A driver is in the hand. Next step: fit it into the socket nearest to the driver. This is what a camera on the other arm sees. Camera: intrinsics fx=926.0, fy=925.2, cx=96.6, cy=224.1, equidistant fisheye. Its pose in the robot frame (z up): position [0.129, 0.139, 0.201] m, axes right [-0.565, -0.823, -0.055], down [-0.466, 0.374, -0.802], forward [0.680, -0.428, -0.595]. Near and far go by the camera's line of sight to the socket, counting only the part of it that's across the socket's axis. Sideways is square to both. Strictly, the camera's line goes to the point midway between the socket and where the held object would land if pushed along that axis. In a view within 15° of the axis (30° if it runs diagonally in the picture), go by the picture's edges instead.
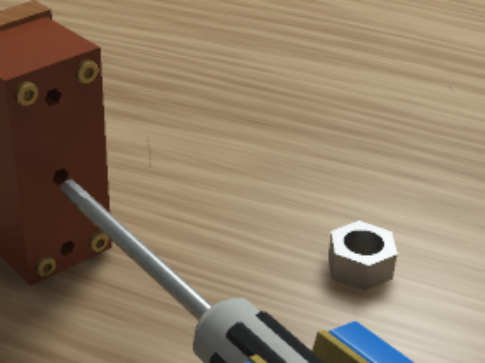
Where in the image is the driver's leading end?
(66, 186)

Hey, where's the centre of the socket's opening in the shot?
(60, 176)

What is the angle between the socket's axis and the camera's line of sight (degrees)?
43.5

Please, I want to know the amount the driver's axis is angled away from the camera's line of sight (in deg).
47.5

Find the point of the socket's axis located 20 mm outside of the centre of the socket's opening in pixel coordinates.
(100, 208)

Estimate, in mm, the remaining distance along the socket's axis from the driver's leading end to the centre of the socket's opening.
7 mm

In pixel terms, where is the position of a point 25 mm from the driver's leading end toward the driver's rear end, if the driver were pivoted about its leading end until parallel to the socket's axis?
(118, 228)

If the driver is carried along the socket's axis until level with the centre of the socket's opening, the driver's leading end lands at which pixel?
(54, 176)

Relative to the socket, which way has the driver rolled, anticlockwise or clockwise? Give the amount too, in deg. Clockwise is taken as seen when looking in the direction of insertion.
Hard to tell from this view: probably between 30.0° clockwise and 2.0° anticlockwise. I'd look again from closer, or from another side.

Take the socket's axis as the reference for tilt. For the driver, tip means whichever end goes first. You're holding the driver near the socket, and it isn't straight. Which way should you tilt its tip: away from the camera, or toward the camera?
away

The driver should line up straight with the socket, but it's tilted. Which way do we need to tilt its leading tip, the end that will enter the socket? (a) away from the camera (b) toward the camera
a

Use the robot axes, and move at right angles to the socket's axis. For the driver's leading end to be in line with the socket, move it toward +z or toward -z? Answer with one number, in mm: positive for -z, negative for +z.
1

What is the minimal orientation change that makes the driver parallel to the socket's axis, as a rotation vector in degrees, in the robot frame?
[0, 4, 0]

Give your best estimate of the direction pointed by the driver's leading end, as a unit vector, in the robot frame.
[1.00, 0.00, 0.07]

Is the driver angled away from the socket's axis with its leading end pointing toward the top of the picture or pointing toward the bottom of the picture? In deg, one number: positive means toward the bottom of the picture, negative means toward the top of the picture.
-2.6

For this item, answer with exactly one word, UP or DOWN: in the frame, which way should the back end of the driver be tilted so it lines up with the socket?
UP

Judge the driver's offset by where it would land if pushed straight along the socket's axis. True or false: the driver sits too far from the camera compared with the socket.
False

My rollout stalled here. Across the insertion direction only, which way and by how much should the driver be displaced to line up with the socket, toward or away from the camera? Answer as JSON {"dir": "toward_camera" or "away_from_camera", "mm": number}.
{"dir": "away_from_camera", "mm": 2}

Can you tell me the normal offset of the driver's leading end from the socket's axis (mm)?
2
